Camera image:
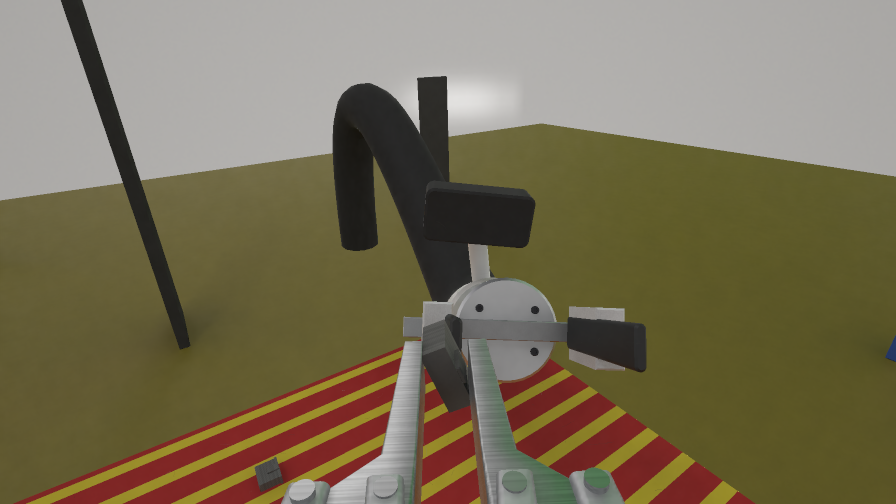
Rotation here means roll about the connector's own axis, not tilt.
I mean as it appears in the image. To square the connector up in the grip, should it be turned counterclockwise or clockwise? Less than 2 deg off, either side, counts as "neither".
clockwise

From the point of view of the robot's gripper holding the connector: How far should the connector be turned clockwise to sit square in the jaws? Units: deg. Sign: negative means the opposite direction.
21

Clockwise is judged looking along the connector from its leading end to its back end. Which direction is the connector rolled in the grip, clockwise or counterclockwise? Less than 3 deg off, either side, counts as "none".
clockwise
